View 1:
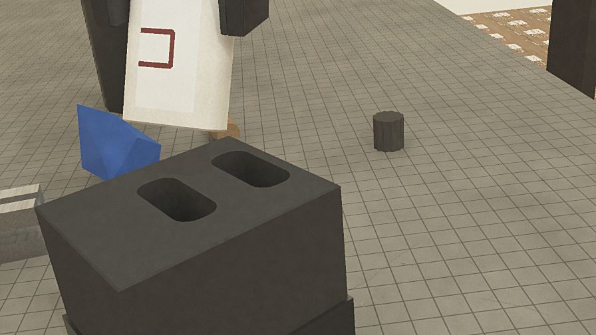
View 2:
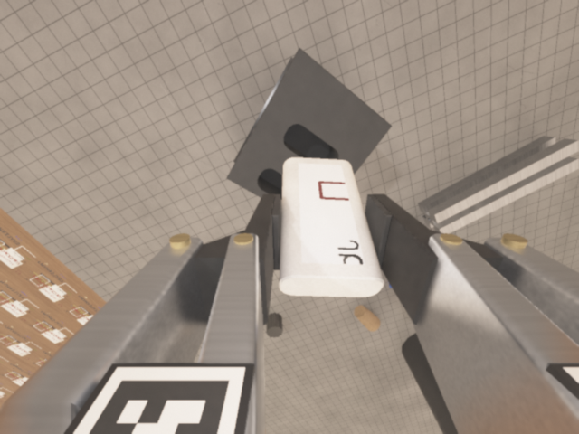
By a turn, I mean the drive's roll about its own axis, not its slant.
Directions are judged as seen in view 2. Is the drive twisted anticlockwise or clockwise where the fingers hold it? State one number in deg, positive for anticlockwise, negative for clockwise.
-4
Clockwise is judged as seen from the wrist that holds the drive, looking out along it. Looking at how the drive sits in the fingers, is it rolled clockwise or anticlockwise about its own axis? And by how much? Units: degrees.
Clockwise, 4°
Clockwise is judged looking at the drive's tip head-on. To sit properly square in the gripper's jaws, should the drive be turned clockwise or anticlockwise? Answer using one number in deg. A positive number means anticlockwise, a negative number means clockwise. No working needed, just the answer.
-4
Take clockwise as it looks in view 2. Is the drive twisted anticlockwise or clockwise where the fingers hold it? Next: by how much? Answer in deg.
Clockwise, 4°
